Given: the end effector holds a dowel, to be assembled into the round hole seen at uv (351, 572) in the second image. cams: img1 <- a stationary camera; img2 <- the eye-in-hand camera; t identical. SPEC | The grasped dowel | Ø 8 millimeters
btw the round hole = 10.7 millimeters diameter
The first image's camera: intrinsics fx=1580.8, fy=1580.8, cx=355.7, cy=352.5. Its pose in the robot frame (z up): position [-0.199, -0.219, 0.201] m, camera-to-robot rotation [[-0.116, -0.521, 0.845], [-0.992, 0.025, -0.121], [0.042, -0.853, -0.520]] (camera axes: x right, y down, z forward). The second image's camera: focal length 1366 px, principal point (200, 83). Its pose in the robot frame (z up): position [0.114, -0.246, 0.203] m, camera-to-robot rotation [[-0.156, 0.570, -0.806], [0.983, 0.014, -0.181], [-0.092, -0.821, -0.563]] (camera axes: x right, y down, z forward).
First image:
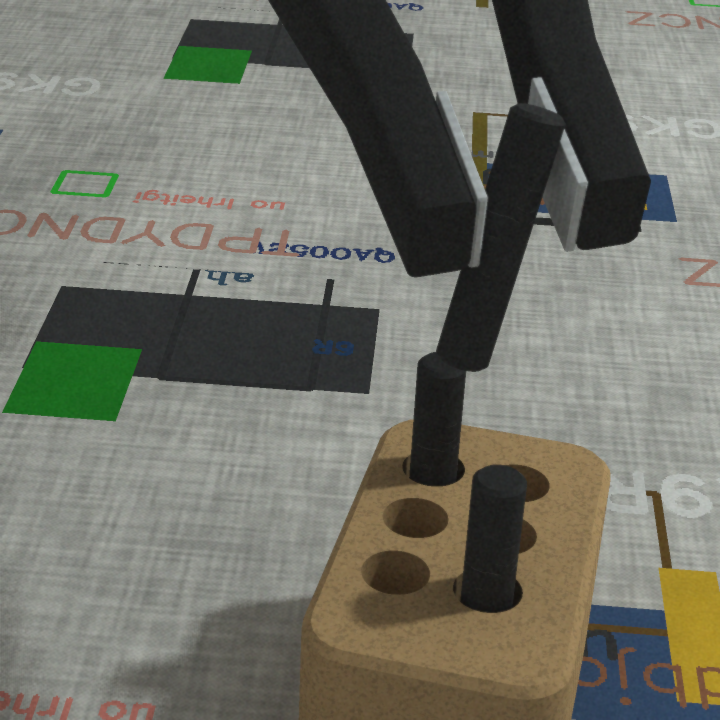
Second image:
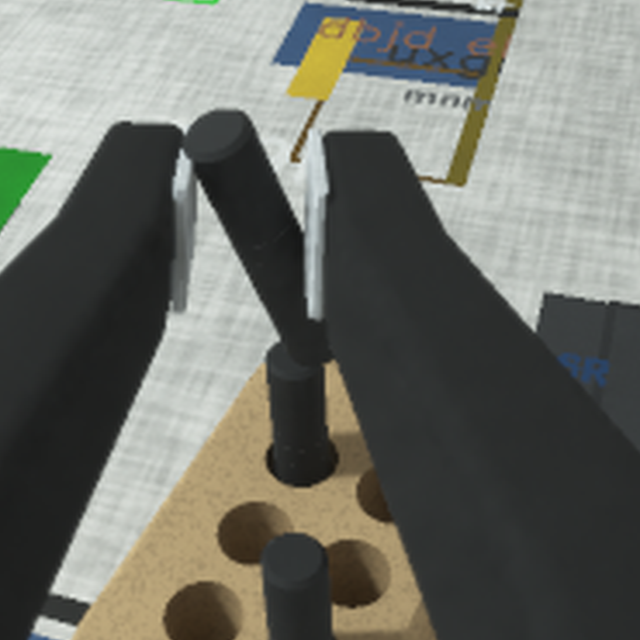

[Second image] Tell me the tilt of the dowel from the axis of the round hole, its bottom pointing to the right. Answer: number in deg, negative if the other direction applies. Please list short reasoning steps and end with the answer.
Bottom at (319, 344)
30 mm back along its center line: (240, 183)
If it were straight, that would be at (307, 152)
The difference has a component of 68.2 px to the left
At about 9.02 px/mm, that's 68.2 / 9.02 = 7.6 mm
Its back end leans asin(7.6 / 30) = 15° that way, so its bottom points to the right
So: 15
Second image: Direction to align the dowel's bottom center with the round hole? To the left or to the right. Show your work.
Bottom at (319, 344), round hole at (351, 572)
Gap along the axis ≈ 34.4 mm
Pushed straight in, it lands at (330, 521)
Its miss has a component of 18.2 px to the left
Scale that way ≈ 7.41 px/mm
Offset = 18.2 / 7.41 = 2.5 mm
So: right
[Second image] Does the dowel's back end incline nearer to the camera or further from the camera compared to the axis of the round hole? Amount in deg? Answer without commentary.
7° nearer
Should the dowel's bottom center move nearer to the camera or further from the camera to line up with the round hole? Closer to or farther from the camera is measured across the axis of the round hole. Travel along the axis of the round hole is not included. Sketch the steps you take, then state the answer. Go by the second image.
The second image: bottom at (319, 344), round hole at (351, 572)
The first image: bottom at (460, 361), round hole at (415, 517)
Let g be the gap along the axis, d the offset away from the second image's camera, and s the offset to the right in the second image
s ≈ -2.5 mm
In the second image it looks 26.7 mm out along the axis: 0.58 g + 0.81 d + 0.01 s = 26.7
In the first image it looks 23.1 mm out along the axis: 0.8 g - 0.57 d - 0.19 s = 23.1
Solving: g = 34.3 mm, d = 8.4 mm
So: nearer
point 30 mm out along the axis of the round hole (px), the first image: (427, 359)
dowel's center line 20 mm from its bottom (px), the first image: (500, 235)
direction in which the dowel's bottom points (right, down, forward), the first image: [-0.26, 0.90, 0.35]
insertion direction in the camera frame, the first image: [-0.04, 0.85, 0.52]
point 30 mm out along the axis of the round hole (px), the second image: (343, 418)
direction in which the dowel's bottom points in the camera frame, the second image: [0.34, 0.71, 0.61]
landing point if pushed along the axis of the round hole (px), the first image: (444, 547)
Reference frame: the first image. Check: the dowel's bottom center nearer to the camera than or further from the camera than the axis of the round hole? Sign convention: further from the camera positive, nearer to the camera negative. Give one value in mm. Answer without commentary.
-7.0
